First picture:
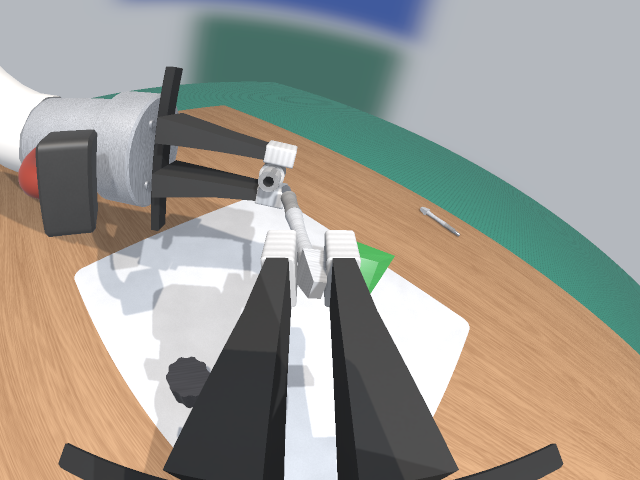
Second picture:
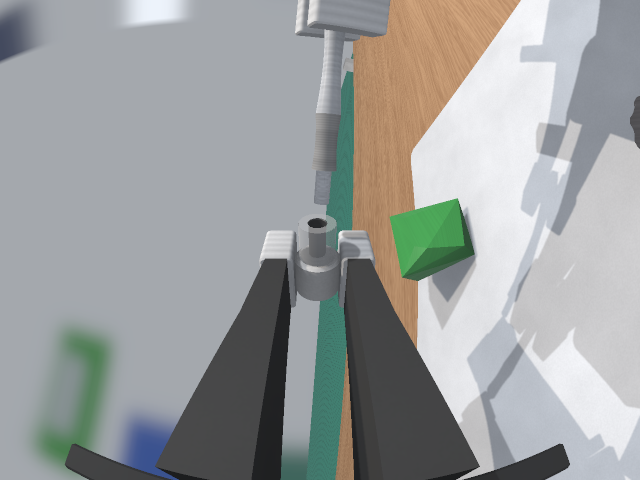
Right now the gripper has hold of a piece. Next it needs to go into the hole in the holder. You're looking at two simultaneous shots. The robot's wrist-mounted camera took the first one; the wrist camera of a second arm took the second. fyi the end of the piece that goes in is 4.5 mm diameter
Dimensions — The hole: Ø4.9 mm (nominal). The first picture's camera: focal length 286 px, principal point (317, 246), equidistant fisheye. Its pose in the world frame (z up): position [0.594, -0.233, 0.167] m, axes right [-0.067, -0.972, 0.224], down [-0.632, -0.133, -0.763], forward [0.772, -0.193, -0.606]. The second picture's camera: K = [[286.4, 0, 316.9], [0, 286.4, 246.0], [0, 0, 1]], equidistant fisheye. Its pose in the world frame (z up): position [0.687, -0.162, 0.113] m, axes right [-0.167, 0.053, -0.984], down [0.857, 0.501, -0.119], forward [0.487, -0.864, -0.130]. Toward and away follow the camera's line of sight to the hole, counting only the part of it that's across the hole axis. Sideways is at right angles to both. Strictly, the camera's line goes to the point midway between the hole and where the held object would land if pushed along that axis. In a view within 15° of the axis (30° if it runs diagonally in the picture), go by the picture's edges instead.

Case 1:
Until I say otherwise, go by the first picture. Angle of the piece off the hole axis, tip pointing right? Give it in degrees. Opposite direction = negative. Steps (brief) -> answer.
Tip at (285, 189)
50 mm back along its center line: (304, 250)
If it were straight, that would be at (273, 234)
The difference has a component of 35.9 px right
At about 3.02 px/mm, that's 35.9 / 3.02 = 11.9 mm
Its tail end leans asin(11.9 / 50) = 14° that way, so its tip points left
=> -14
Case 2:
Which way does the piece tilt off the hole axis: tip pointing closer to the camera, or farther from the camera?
Closer
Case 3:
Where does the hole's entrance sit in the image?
(268, 181)
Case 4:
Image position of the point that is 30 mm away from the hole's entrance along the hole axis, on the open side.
(257, 202)
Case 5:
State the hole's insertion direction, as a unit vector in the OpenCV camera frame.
[-0.02, -0.48, 0.88]
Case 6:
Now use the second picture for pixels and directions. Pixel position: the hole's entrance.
(317, 223)
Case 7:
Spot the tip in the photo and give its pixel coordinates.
(321, 203)
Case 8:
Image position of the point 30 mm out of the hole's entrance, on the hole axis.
(317, 110)
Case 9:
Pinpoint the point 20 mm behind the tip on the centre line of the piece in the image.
(326, 135)
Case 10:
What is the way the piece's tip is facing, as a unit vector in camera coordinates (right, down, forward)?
[-0.07, 0.92, 0.37]
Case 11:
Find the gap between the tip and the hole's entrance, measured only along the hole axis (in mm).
1.5
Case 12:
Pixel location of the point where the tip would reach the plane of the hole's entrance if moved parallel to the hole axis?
(321, 207)
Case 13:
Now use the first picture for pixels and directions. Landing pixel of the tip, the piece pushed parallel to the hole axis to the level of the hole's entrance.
(286, 188)
